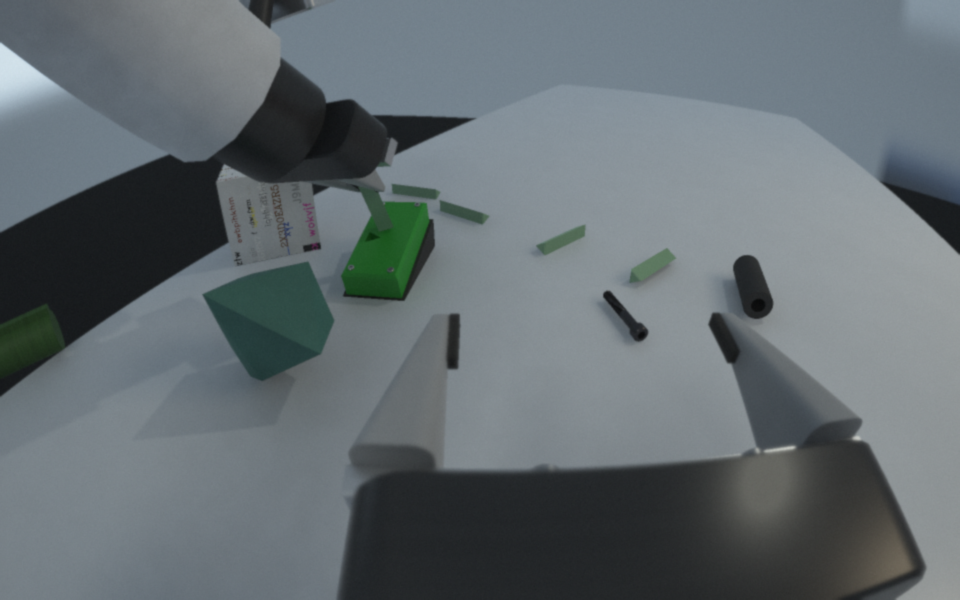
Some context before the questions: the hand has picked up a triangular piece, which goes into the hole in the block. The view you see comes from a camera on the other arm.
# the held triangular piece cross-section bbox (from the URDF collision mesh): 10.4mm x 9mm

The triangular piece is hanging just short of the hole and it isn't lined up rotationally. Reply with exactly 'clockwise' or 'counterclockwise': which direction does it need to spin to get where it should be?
counterclockwise
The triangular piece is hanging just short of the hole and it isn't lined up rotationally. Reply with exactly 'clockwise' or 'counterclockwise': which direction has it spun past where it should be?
clockwise
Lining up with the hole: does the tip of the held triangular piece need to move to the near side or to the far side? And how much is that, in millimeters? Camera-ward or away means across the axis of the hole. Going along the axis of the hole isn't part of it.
5.4 mm to the near side
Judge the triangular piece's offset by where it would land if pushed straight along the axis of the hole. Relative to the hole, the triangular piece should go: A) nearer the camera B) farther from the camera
A
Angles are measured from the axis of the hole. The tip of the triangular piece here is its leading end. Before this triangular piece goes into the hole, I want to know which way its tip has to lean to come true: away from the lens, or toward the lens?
Away from the lens
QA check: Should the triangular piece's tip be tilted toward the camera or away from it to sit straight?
The tip should be tilted 5° away from the camera.
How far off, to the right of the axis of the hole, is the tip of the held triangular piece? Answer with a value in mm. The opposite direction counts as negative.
11.3
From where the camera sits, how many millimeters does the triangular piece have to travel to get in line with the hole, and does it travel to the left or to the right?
11.3 mm, to the left
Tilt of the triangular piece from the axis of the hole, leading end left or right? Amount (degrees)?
11° right
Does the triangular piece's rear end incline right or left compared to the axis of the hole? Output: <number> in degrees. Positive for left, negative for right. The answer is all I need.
11
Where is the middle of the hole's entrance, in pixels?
x=371, y=237
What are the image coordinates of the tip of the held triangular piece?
x=386, y=227
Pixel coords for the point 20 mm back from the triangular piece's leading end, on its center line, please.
x=376, y=203
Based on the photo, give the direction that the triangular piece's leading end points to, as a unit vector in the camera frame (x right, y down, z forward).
[0.25, 0.69, 0.68]
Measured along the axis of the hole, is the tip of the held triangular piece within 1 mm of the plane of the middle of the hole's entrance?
yes
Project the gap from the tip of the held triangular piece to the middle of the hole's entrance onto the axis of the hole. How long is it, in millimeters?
0.9 mm
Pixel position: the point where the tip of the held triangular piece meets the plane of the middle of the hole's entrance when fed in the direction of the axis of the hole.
x=387, y=228
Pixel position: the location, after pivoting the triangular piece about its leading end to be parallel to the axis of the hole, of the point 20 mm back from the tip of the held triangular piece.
x=381, y=203
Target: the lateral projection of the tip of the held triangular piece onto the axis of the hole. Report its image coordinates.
x=371, y=236
